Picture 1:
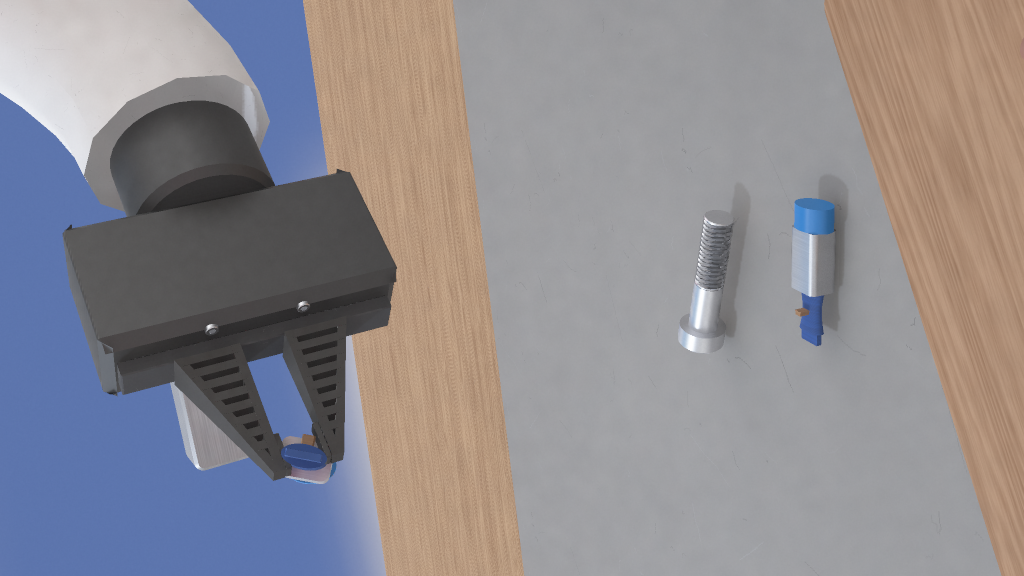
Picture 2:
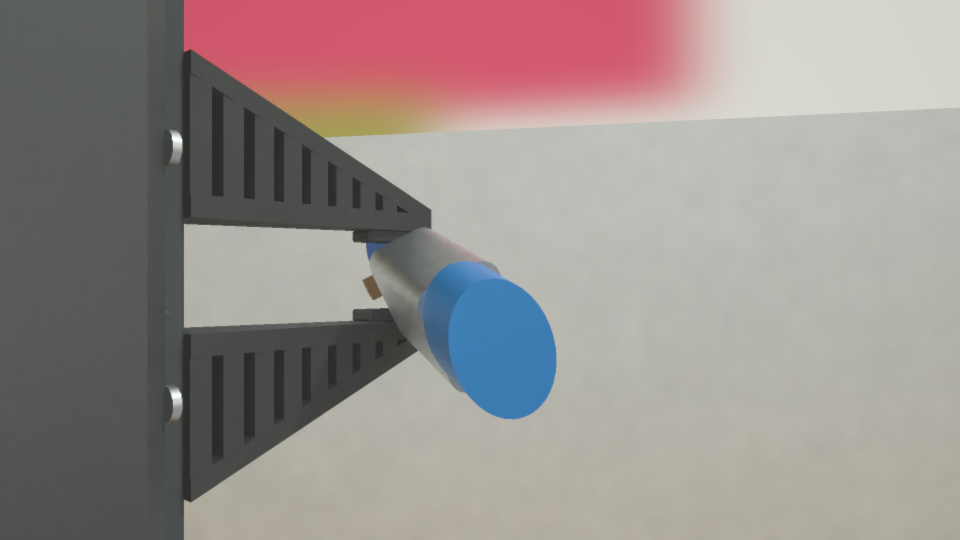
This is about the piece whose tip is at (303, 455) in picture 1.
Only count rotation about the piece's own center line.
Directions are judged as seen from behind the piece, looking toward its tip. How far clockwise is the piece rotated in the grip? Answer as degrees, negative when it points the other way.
-28
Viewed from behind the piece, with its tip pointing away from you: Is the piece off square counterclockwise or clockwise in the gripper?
counterclockwise
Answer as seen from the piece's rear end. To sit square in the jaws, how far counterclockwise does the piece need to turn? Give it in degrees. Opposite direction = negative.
-28
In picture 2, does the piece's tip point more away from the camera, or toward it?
away
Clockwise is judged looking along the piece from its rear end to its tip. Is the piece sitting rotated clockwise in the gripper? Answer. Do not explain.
no
